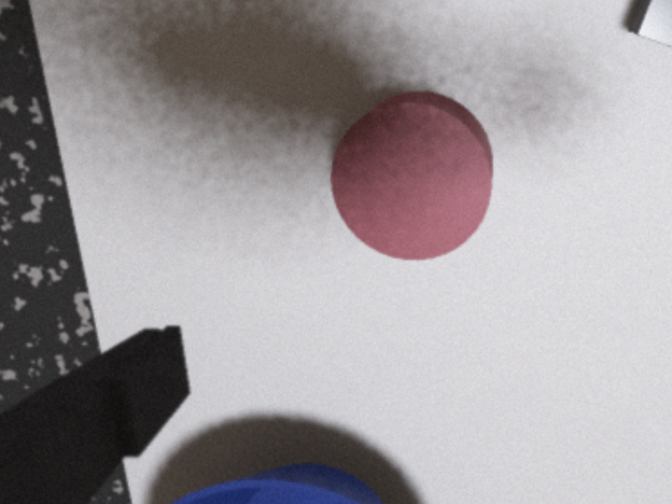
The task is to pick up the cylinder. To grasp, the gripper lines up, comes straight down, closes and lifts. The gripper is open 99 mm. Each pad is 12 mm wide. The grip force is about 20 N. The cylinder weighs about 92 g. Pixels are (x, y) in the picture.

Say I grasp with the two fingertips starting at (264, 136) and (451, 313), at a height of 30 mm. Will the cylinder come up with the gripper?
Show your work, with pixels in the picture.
Way in: clear.
The fingers overlap it by 7 mm from their tips.
They meet a corner or a slope.
That's too steep for friction to hold.
Answer: No.
